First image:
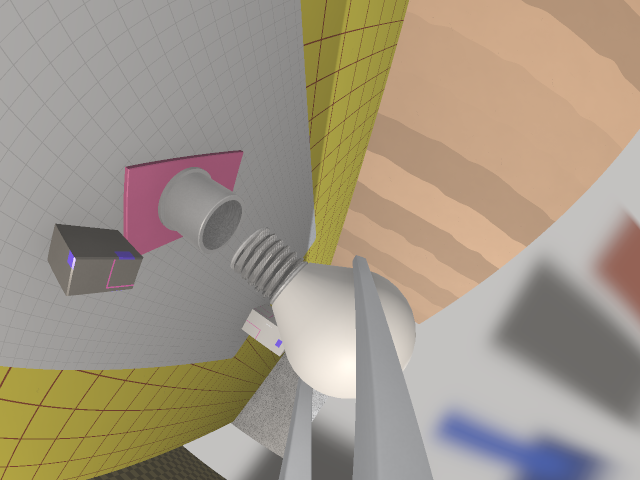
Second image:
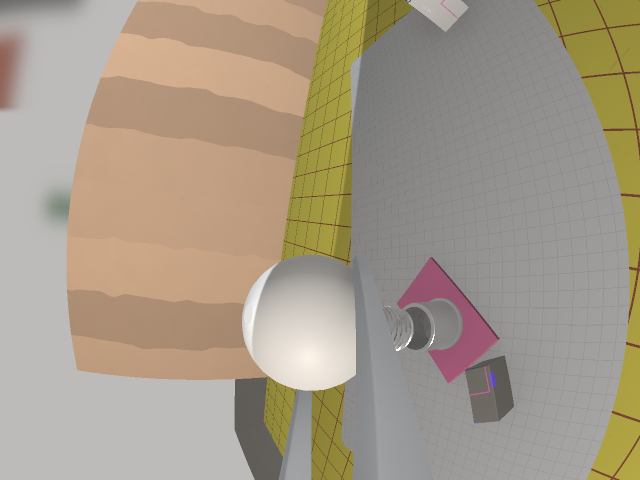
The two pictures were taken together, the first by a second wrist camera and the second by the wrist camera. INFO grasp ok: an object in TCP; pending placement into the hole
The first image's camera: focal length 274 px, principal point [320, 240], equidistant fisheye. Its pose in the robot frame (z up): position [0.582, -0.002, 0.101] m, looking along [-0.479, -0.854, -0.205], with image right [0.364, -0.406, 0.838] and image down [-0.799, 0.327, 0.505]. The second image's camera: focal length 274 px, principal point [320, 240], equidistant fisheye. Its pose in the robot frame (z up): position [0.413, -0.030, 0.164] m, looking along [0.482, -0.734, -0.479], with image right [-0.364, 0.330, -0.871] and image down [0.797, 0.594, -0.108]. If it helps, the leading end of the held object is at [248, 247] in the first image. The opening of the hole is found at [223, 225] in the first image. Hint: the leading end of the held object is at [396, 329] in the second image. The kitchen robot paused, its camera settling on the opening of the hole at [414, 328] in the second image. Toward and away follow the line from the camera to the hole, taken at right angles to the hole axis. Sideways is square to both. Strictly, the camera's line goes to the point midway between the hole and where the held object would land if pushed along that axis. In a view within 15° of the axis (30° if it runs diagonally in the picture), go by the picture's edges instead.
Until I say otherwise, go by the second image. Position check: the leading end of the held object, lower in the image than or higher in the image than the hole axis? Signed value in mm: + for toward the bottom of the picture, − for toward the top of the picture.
-0.9
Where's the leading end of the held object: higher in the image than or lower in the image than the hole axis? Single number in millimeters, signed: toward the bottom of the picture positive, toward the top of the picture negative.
-0.9
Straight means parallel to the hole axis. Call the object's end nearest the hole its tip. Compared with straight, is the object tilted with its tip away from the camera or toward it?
It's tilted with its tip away from the camera.
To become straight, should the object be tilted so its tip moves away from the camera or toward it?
It should be tilted so its tip moves toward the camera.
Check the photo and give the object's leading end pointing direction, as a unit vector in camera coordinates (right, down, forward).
[0.79, 0.26, 0.55]
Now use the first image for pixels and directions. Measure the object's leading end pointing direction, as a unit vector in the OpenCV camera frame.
[-0.76, -0.64, 0.10]
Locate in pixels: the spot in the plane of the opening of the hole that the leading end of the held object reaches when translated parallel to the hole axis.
[222, 228]
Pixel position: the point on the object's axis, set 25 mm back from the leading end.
[289, 283]
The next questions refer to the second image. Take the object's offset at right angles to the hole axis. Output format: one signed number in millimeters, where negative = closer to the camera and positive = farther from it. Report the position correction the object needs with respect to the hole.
1.6
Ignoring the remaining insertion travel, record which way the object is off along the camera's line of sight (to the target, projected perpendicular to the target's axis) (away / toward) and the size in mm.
Toward, 1.6 mm
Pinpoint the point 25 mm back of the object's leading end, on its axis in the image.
[367, 327]
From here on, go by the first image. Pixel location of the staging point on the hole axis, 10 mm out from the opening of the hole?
[238, 236]
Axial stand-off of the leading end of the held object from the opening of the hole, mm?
17.1 mm
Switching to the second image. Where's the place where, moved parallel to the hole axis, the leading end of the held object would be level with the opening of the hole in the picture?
[415, 326]
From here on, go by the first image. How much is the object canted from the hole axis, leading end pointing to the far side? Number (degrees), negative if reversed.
-7
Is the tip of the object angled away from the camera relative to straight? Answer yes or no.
no
